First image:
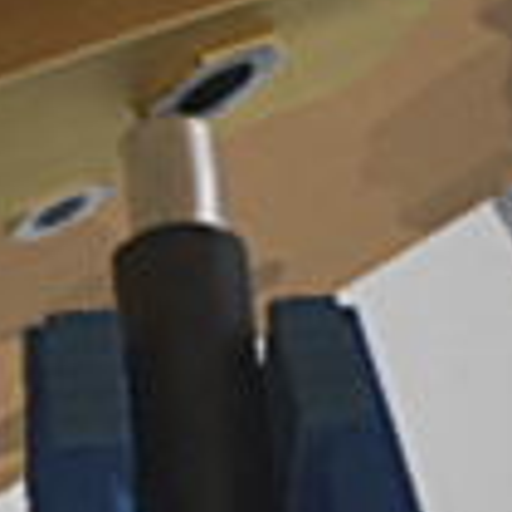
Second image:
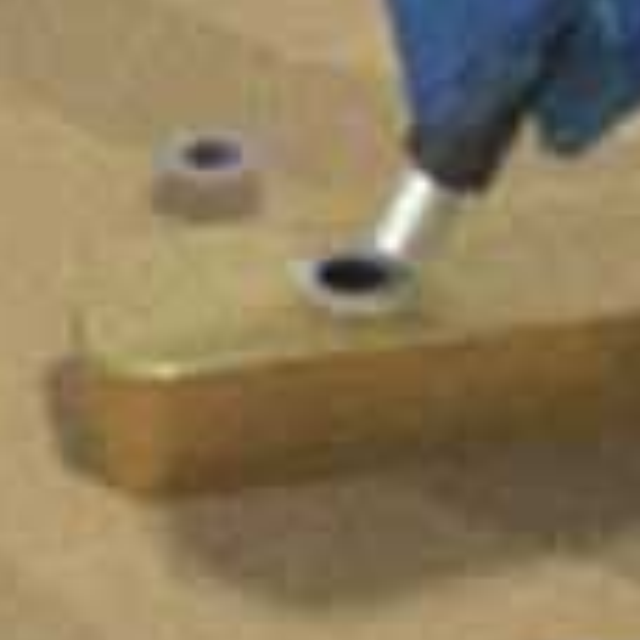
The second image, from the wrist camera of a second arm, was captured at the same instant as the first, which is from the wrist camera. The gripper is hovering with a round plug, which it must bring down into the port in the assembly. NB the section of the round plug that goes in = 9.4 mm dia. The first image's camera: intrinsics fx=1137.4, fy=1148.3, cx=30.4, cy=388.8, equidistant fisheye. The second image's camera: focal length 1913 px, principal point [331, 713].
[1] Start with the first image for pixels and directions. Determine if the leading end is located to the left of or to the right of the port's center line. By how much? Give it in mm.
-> left, 6 mm
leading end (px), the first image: [164, 127]
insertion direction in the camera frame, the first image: [-0.46, -0.87, 0.16]
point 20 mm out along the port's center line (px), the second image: [353, 137]
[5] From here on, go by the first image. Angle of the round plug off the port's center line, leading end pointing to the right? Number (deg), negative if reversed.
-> 21
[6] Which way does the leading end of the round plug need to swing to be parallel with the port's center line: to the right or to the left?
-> left
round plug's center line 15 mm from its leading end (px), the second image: [449, 158]
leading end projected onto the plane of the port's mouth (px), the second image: [397, 265]
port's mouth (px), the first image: [214, 90]
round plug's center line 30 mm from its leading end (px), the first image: [195, 416]
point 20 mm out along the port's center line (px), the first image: [313, 256]
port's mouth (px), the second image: [350, 275]
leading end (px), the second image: [398, 255]
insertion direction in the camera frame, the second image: [-0.01, 0.72, 0.69]
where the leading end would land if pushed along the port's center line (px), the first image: [156, 115]
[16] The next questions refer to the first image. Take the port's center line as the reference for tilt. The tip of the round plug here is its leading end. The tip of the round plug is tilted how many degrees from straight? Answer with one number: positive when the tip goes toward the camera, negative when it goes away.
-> -15°
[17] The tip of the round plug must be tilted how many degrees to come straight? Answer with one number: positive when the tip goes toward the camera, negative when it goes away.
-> +15°
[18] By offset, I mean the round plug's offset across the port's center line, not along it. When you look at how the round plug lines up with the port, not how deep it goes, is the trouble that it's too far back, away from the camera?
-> No
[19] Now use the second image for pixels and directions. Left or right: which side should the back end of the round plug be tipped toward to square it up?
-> Left
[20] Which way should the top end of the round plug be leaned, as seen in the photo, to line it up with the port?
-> Left
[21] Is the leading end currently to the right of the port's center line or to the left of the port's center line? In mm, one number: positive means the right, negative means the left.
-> 6
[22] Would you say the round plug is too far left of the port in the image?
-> No
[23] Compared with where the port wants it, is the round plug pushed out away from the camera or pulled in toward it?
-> Pushed out
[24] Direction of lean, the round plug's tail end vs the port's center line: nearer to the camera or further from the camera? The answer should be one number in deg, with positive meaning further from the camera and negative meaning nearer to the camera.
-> 6
